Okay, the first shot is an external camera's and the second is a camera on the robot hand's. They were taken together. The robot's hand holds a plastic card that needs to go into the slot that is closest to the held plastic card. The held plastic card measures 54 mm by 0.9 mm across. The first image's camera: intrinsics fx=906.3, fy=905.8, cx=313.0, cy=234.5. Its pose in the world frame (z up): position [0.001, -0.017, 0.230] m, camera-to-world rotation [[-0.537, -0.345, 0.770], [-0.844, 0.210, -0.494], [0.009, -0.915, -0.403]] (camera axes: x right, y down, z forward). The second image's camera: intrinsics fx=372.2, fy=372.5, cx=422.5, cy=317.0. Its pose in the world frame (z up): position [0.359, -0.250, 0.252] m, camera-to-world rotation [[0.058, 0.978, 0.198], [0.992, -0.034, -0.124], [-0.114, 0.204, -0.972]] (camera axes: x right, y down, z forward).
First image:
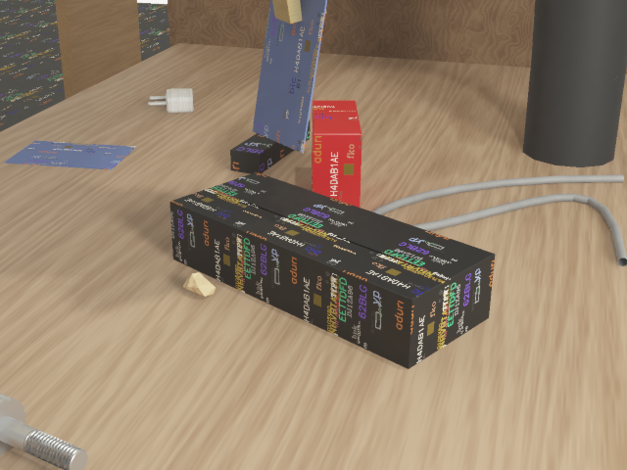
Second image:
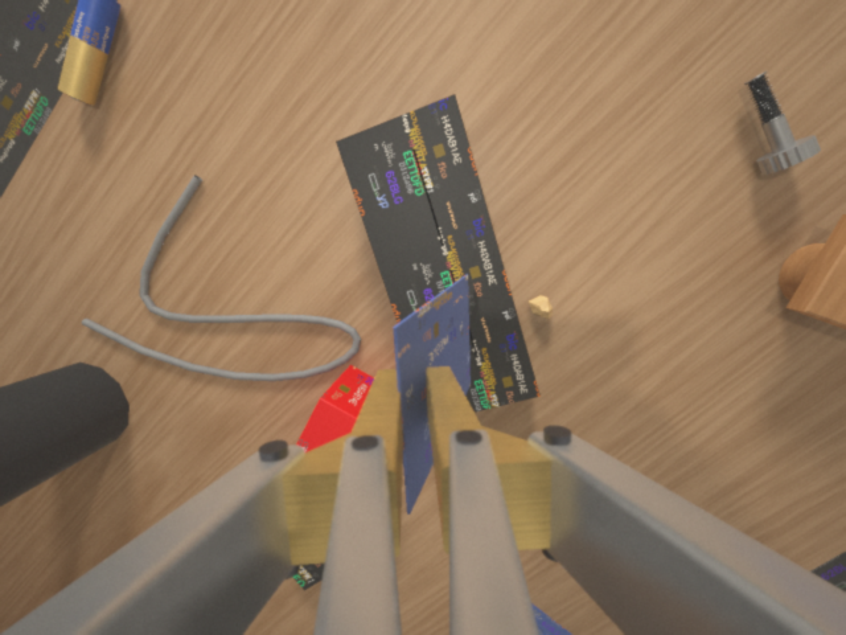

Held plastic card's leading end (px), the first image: (276, 141)
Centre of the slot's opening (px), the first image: (280, 215)
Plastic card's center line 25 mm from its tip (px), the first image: (283, 95)
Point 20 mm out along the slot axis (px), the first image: (280, 181)
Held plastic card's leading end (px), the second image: (468, 331)
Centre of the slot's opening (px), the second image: (464, 314)
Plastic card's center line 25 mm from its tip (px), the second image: (456, 349)
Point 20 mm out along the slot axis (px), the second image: (464, 322)
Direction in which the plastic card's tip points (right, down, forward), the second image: [0.31, -0.25, 0.92]
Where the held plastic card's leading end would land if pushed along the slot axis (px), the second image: (468, 313)
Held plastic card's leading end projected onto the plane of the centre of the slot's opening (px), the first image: (277, 216)
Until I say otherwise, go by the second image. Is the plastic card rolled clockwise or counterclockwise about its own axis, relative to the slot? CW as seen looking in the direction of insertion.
Clockwise
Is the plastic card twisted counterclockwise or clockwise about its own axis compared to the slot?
Clockwise
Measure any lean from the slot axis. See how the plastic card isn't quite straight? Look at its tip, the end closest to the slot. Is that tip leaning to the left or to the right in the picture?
Right
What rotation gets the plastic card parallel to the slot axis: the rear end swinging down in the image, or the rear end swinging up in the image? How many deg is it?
3° up
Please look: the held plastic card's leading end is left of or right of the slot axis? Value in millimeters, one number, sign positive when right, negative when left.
2.1
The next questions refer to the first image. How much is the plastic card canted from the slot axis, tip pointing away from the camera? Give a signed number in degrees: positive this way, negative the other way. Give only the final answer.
-8
